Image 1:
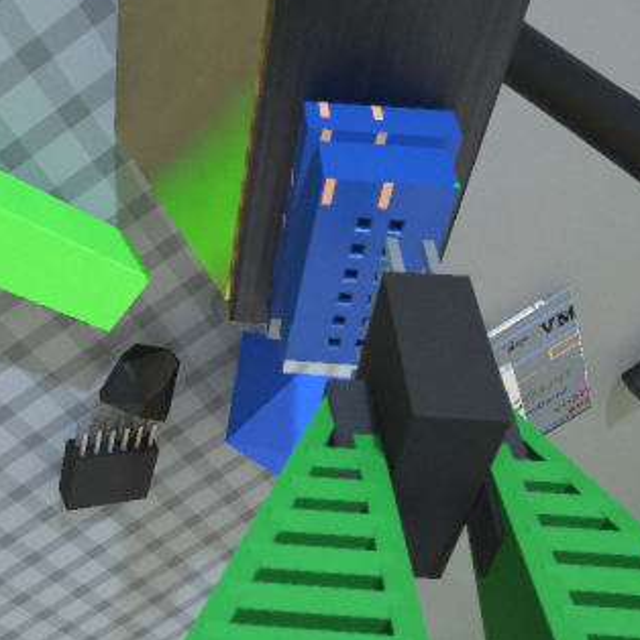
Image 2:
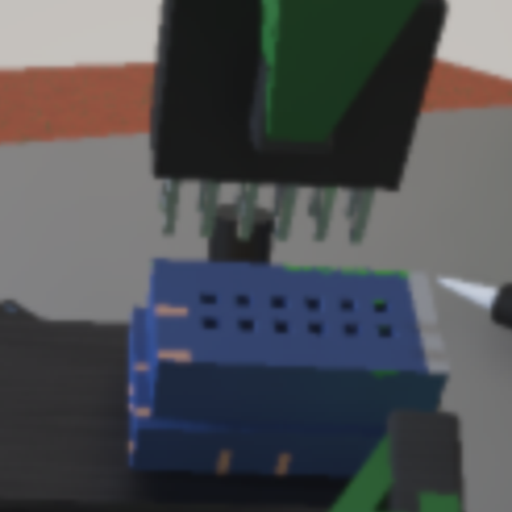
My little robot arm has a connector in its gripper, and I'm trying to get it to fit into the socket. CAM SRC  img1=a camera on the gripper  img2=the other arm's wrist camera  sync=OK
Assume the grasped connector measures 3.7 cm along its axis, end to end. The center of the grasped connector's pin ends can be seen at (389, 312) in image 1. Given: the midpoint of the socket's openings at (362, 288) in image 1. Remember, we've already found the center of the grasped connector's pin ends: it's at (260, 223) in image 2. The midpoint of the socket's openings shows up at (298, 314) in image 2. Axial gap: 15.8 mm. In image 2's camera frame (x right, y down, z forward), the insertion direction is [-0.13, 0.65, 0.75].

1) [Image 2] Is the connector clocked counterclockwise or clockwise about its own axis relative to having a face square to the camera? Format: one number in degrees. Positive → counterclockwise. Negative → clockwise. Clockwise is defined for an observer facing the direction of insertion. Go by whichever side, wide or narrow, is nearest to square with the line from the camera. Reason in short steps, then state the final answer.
Across its leading end, its midline runs from (160, 219) to (358, 227)
Square to the camera, that would run from (162, 205) to (358, 242)
So it's rolled about 13° counterclockwise
Answer: 13
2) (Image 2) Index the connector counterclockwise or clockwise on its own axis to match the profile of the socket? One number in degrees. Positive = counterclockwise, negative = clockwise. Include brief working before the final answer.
Across its leading end, its midline runs from (160, 219) to (358, 227)
Matched to the socket, that would run from (160, 218) to (358, 229)
So it's rolled about 1° counterclockwise
Answer: -1
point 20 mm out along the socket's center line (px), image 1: (377, 368)
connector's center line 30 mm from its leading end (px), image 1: (419, 459)
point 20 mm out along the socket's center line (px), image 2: (323, 205)
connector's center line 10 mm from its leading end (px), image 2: (271, 163)
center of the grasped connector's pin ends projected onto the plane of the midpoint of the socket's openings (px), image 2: (244, 309)
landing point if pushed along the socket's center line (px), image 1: (376, 251)
